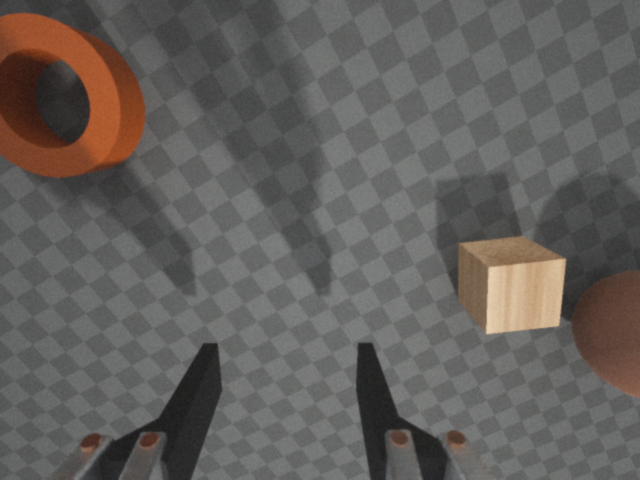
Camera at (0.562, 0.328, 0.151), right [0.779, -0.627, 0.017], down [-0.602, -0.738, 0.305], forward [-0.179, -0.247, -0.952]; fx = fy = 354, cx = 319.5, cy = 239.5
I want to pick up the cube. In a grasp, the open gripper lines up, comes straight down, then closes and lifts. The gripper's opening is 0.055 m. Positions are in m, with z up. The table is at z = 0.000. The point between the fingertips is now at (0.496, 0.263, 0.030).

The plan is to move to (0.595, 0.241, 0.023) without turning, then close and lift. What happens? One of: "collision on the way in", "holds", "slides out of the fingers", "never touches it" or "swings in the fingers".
holds
